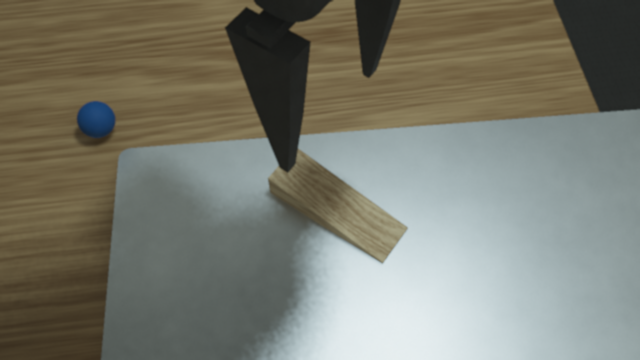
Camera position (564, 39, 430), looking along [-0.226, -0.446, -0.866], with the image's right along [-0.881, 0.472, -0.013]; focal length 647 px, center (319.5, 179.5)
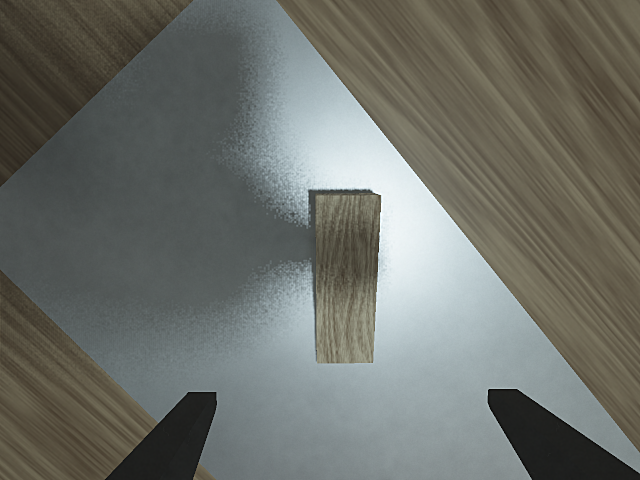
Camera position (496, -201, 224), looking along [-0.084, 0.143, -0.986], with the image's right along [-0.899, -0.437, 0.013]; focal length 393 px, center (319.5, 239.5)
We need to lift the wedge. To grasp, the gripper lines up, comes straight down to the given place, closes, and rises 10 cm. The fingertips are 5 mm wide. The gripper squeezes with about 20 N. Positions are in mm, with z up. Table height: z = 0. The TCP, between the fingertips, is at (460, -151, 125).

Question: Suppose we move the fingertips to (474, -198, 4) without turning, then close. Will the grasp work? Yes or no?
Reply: Yes
